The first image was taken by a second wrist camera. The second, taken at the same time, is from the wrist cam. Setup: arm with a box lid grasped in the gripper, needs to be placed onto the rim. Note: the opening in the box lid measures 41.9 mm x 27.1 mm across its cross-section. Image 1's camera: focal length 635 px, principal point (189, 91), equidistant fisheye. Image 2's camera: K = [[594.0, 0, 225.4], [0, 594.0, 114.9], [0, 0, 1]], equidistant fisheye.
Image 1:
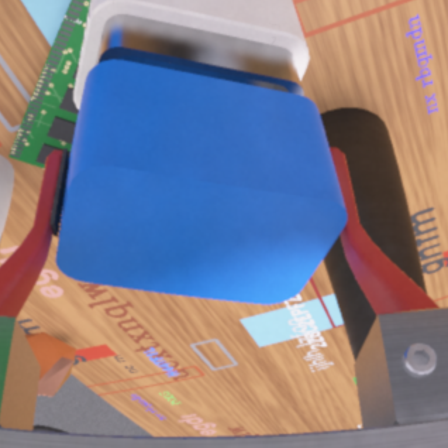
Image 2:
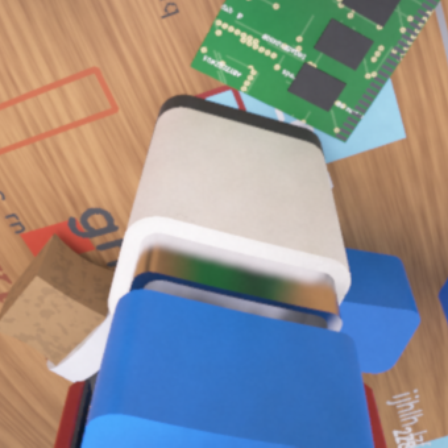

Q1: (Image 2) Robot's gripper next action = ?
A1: It's lined up and straight, so slide it straight on.
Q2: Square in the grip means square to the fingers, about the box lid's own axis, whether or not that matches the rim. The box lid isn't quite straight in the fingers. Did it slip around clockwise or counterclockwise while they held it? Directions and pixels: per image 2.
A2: It slipped around clockwise, 16 degrees.
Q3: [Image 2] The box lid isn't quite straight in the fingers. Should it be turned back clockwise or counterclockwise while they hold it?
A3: It should be turned back counterclockwise, 16 degrees.
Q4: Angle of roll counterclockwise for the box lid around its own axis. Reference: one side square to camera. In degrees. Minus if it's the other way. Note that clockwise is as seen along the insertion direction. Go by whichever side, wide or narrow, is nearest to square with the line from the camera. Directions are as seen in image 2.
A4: -15
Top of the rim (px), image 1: (191, 116)
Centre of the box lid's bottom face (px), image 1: (192, 137)
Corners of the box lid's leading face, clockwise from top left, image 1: (90, 52), (327, 99), (273, 204), (67, 171)
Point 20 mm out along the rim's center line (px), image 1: (195, 188)
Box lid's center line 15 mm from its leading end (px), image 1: (195, 194)
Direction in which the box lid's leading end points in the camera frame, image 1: [-0.03, -0.62, 0.78]
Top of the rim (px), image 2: (224, 339)
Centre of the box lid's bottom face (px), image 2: (224, 364)
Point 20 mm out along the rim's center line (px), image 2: (221, 422)
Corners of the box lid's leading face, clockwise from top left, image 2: (122, 280), (366, 335), (305, 425), (95, 382)
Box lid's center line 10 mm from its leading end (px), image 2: (222, 406)
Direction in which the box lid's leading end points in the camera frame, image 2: [0.03, -0.44, 0.90]
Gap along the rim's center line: 6.5 mm
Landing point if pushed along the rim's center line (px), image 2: (225, 339)
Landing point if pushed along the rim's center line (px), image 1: (191, 116)
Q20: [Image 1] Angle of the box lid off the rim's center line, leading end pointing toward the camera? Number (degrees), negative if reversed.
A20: 0
